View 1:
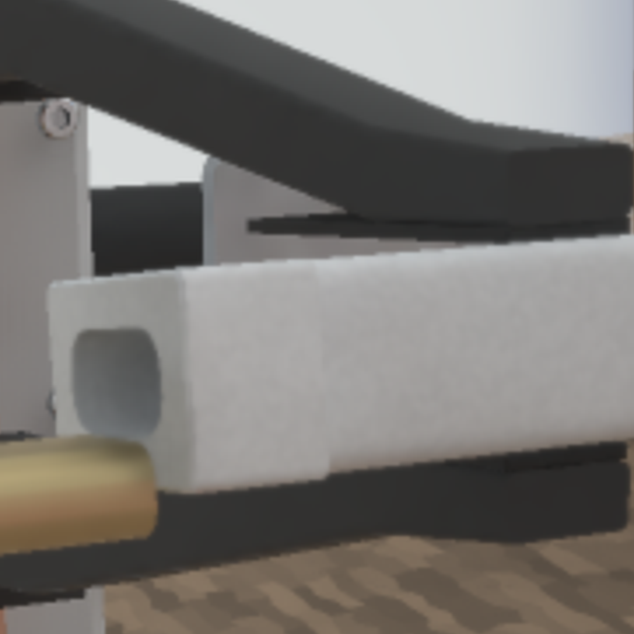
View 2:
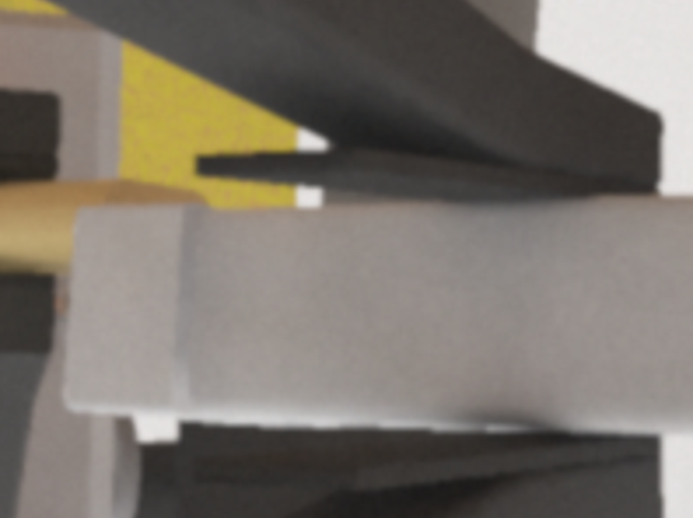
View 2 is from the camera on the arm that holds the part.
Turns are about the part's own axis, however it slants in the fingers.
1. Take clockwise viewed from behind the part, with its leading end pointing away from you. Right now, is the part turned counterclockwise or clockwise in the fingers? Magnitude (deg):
5.1 deg clockwise
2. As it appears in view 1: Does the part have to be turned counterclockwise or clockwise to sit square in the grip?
Clockwise
